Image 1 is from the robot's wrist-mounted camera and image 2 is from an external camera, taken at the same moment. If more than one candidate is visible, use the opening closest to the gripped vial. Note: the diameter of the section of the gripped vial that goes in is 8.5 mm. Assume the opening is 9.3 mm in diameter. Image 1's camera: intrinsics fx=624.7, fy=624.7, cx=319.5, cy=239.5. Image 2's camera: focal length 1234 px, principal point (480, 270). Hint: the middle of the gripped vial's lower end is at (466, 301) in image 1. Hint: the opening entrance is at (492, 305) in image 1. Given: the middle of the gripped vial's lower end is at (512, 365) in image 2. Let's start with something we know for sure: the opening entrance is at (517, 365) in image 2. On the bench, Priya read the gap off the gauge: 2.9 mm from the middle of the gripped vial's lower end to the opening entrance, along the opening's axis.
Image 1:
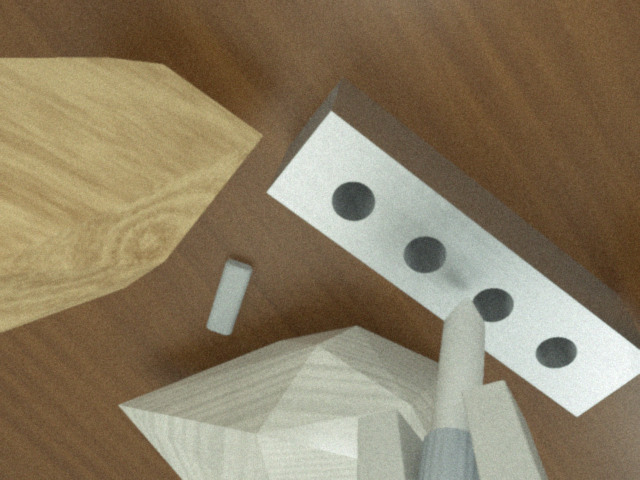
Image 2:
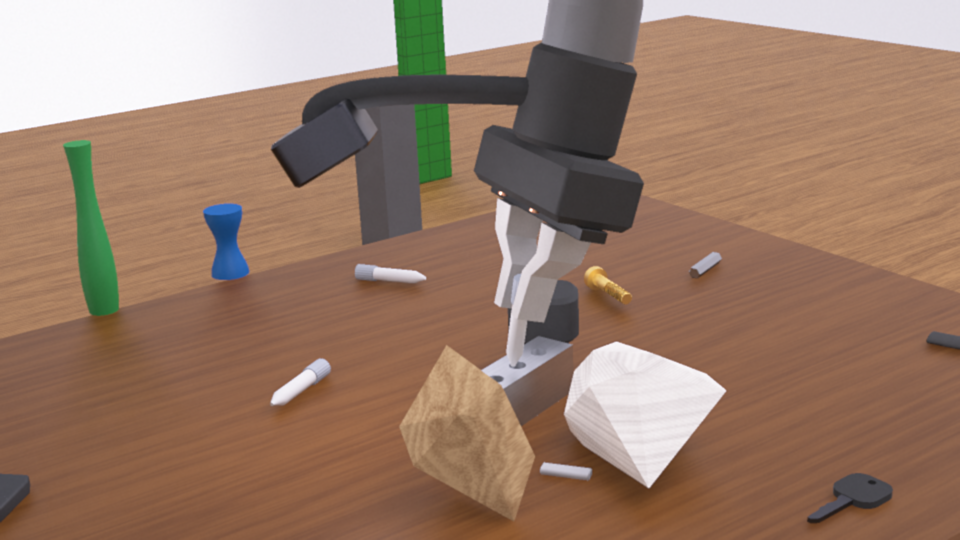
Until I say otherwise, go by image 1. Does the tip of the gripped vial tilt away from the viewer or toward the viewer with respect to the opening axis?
toward
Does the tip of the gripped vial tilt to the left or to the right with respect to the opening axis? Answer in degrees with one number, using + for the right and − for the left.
9
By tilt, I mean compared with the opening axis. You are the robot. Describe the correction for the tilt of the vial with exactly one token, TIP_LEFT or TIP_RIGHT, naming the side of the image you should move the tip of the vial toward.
TIP_LEFT
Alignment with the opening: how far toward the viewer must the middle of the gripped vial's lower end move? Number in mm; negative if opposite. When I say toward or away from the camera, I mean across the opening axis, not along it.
-4.0
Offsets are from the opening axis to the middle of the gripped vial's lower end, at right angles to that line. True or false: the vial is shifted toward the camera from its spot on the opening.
True
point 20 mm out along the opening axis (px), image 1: (505, 363)
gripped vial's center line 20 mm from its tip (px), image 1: (460, 370)
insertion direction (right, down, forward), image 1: [0.12, -0.48, 0.87]
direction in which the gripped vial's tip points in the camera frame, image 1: [0.24, -0.59, 0.77]
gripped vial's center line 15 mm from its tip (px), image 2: (516, 340)
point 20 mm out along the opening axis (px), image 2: (516, 330)
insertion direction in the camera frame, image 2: [0.05, 0.94, 0.34]
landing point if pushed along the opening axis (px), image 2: (513, 370)
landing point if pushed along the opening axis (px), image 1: (465, 294)
